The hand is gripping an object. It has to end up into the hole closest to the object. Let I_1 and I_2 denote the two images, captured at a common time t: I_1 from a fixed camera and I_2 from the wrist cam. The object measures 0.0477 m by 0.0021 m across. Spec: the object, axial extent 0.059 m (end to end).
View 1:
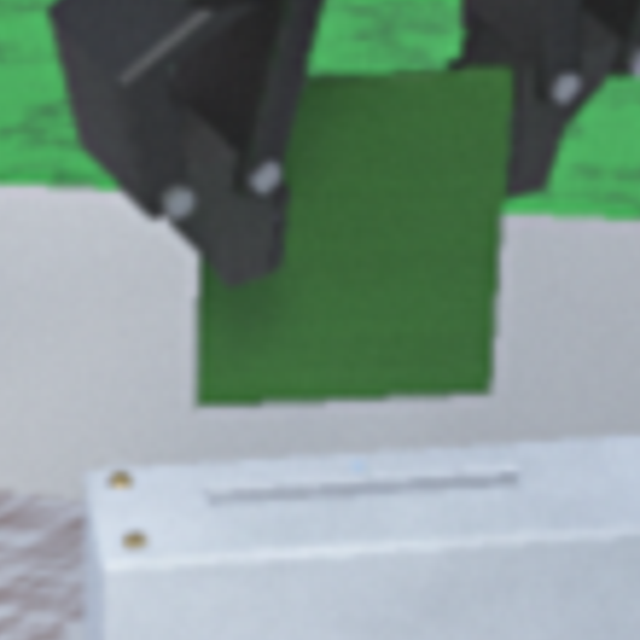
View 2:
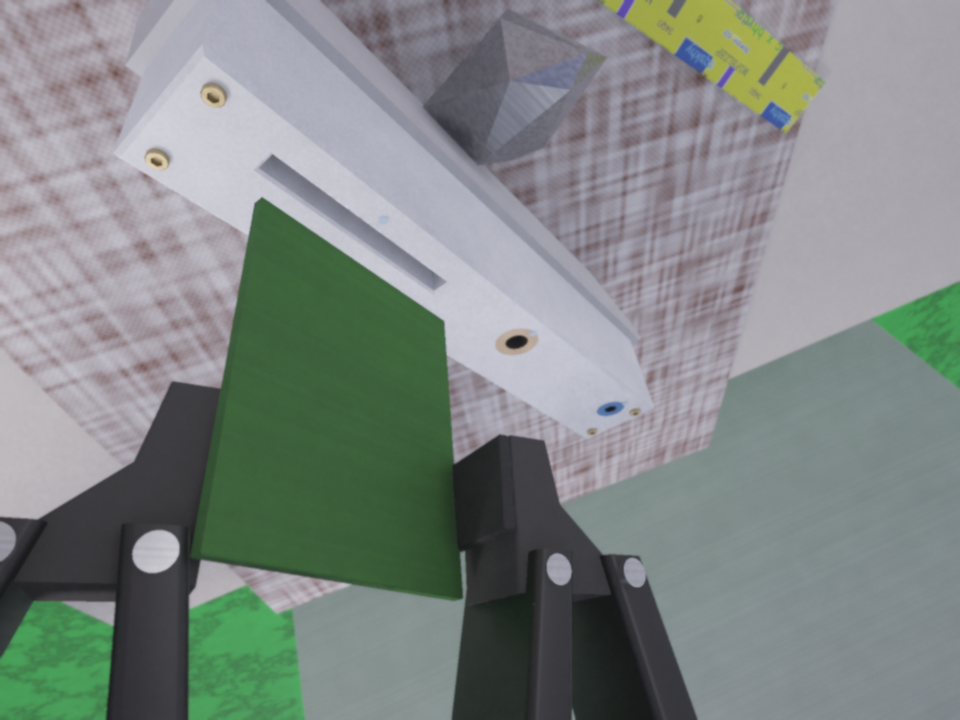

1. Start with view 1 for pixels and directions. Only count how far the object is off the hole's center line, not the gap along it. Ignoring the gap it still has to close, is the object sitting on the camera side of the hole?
No
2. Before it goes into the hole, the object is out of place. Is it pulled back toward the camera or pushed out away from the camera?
Pushed out
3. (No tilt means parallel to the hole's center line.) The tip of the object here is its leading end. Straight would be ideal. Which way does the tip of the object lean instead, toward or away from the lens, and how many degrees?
Away from the lens, 3°
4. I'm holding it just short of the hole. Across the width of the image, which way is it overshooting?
To the left.
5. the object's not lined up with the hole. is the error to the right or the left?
to the left
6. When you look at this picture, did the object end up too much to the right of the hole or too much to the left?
left
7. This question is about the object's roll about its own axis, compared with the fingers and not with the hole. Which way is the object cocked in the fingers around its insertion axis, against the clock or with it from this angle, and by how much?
With the clock, 25°
